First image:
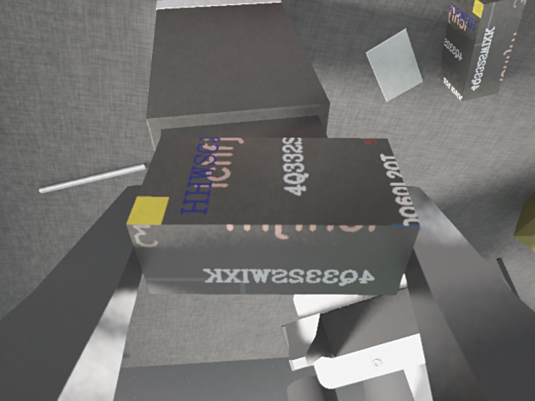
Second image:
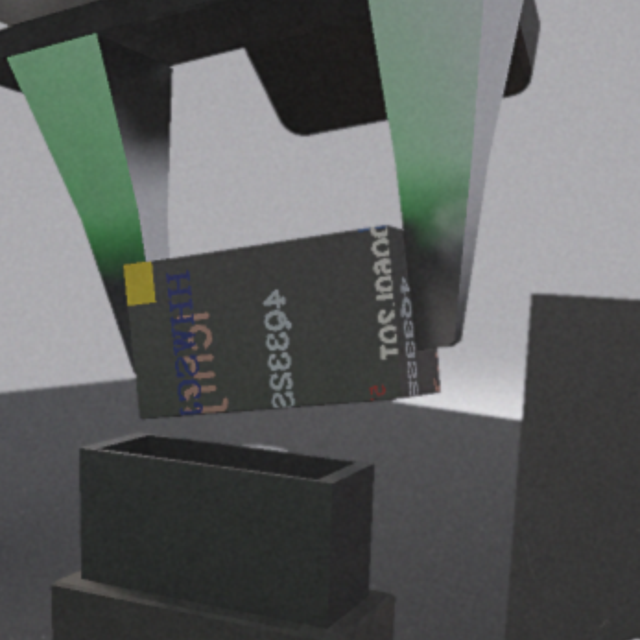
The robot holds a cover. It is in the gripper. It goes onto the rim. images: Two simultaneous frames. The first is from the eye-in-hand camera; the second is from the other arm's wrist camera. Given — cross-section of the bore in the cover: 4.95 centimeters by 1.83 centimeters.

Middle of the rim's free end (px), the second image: [225, 455]
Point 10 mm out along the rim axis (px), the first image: [257, 222]
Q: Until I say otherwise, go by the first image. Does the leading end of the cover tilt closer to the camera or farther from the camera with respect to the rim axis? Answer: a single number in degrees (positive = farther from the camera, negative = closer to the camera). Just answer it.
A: 5
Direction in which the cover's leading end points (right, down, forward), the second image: [0.09, 0.99, 0.07]
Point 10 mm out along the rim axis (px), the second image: [226, 398]
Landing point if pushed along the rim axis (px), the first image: [269, 154]
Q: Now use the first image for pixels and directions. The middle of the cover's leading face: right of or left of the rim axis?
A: Right
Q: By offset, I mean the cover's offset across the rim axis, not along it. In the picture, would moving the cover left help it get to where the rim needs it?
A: Yes
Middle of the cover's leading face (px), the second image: [289, 406]
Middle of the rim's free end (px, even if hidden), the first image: [252, 196]
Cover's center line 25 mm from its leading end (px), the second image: [277, 270]
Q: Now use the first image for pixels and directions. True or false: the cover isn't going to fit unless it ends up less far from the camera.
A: False
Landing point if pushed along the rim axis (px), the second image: [288, 444]
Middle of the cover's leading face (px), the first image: [273, 172]
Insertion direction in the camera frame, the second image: [-0.04, 0.98, 0.20]
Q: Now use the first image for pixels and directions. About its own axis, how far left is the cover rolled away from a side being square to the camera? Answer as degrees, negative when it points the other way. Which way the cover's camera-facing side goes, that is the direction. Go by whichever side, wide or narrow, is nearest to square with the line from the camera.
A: 0
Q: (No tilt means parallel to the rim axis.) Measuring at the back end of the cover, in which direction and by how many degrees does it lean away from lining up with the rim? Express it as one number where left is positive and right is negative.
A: +9°
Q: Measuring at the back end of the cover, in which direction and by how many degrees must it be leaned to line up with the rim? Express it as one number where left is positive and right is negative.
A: -9°
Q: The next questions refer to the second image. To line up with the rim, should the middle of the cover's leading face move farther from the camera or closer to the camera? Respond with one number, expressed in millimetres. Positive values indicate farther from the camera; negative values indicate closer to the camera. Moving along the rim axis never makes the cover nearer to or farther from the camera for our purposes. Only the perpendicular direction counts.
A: -10.7
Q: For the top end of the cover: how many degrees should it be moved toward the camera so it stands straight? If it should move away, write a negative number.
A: +8°
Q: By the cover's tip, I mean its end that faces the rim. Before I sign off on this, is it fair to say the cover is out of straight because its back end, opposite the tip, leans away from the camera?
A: Yes
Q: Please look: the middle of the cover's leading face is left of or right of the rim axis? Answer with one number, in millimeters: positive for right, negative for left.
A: 11.3
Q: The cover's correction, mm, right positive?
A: -11.3 mm
